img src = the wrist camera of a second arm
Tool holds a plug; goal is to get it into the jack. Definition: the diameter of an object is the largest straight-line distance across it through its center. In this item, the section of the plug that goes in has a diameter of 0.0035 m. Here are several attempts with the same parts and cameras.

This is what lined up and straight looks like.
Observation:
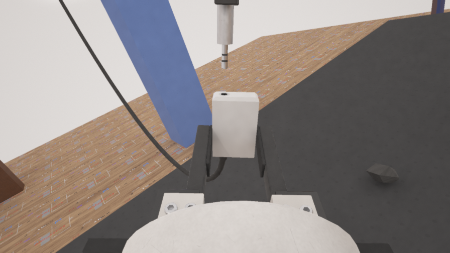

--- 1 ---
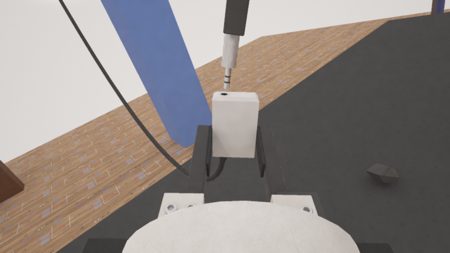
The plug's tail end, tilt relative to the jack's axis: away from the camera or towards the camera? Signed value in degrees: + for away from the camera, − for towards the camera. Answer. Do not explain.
1

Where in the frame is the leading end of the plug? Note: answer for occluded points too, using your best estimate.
(226, 89)

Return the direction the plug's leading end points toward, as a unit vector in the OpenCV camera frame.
[-0.10, 0.89, 0.44]

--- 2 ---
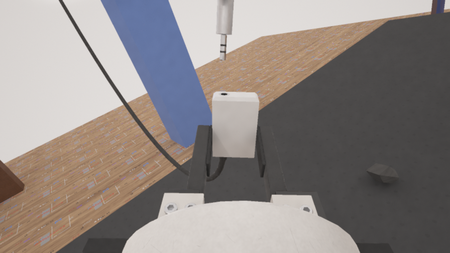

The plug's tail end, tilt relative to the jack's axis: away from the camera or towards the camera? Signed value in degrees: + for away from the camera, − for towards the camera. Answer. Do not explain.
8

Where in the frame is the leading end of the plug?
(222, 60)

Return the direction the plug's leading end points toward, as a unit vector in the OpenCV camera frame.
[-0.06, 0.94, 0.34]

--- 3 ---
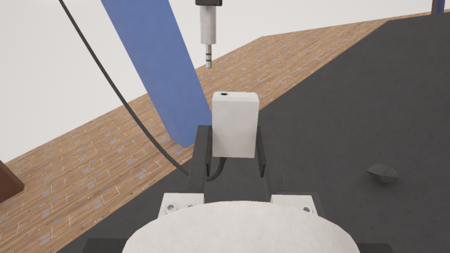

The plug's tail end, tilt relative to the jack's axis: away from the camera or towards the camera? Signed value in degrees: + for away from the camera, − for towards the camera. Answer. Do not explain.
0

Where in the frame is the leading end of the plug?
(208, 67)

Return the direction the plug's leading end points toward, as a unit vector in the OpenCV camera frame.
[-0.02, 0.88, 0.47]

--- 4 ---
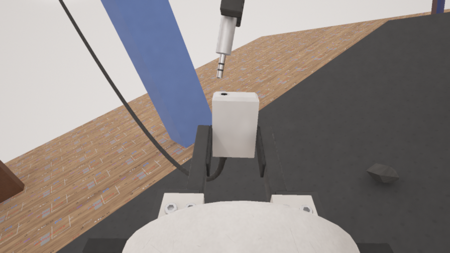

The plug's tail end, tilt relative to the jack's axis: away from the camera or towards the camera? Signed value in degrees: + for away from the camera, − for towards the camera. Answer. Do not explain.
17

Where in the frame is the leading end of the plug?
(219, 78)

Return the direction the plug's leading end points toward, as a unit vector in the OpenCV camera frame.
[-0.17, 0.97, 0.18]

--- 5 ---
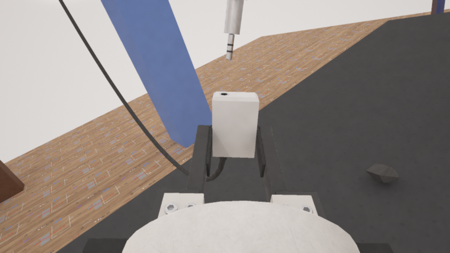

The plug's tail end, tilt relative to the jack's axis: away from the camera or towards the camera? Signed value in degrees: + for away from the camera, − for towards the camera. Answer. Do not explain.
6

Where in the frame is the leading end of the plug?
(228, 59)

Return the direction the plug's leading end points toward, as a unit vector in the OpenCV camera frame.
[-0.11, 0.92, 0.38]

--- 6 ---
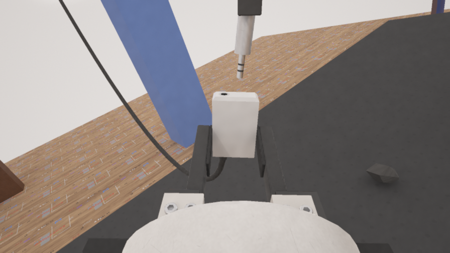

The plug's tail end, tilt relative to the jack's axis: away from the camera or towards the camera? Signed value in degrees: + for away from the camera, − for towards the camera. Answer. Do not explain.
-1

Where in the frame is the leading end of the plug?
(239, 78)

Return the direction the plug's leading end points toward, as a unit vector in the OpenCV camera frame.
[-0.08, 0.88, 0.48]

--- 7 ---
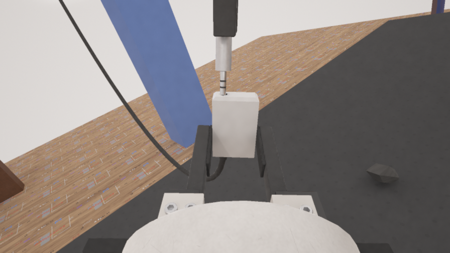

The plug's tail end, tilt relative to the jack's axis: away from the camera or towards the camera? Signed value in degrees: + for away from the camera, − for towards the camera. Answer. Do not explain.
10

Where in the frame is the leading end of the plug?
(222, 95)

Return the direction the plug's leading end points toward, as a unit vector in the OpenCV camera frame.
[-0.02, 0.95, 0.31]
